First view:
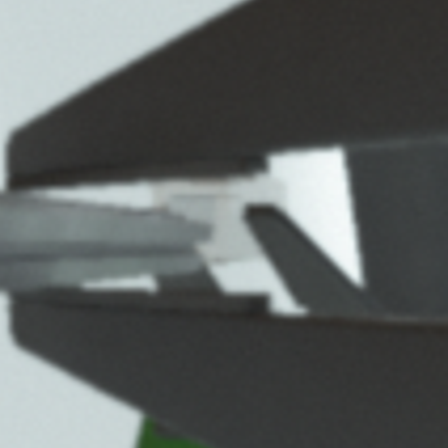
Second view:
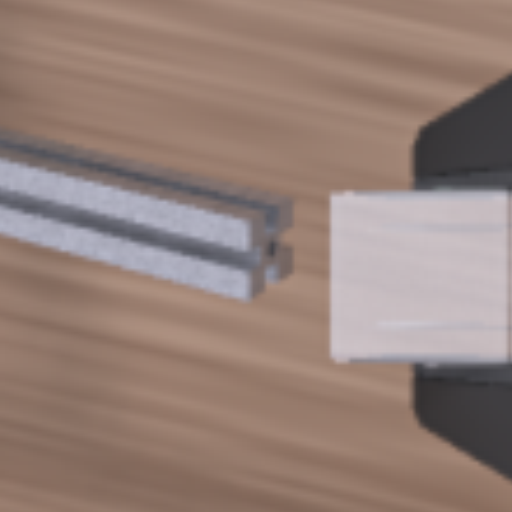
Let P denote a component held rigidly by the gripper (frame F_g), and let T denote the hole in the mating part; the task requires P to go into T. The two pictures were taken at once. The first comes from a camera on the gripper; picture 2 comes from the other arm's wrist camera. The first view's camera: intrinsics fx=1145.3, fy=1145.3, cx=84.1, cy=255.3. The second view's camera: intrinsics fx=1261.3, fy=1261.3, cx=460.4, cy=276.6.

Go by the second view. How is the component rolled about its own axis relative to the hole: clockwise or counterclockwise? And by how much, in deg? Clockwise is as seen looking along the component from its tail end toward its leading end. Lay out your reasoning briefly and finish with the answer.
Across its leading end, its midline runs from (270, 287) to (272, 209)
Matched to the hole, that would run from (263, 289) to (280, 207)
So it's rolled about 20° clockwise
Final answer: 20 degrees clockwise
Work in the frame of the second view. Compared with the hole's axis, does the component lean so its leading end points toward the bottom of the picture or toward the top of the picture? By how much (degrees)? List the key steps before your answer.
Leading end at (271, 248)
30 mm back along its center line: (69, 196)
If it were straight, that would be at (62, 250)
The difference has a component of 53.7 px toward the top of the picture
At about 7.86 px/mm, that's 53.7 / 7.86 = 6.8 mm
Its tail end leans asin(6.8 / 30) = 13° that way, so its leading end points toward the bottom of the picture
Final answer: 13 degrees down
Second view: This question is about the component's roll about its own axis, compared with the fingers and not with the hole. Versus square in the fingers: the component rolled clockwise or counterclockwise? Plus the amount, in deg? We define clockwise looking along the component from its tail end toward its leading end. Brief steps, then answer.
Across its leading end, its midline runs from (270, 287) to (272, 209)
Square in the fingers, that would run from (263, 289) to (280, 207)
So it's rolled about 20° clockwise
Final answer: 20 degrees clockwise
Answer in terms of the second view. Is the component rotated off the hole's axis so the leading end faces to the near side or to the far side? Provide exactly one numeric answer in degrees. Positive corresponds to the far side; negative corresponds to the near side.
-1
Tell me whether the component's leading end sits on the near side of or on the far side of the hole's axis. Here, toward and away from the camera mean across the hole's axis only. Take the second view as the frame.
Near side
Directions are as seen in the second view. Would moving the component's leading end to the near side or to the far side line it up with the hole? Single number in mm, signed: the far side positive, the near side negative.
+4.4
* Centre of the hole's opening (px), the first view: (190, 220)
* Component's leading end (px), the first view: (185, 240)
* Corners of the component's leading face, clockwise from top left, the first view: (170, 211), (214, 226), (199, 270), (156, 255)
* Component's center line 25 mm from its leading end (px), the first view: (158, 240)
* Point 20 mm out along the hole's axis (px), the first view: (150, 220)
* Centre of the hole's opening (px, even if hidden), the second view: (365, 277)
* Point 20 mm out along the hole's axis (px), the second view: (219, 277)
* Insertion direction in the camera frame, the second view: [0.94, 0.00, -0.34]
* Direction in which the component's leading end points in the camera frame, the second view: [0.91, 0.23, -0.34]
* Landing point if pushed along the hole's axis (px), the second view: (349, 248)
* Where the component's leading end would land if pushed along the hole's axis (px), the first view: (204, 240)
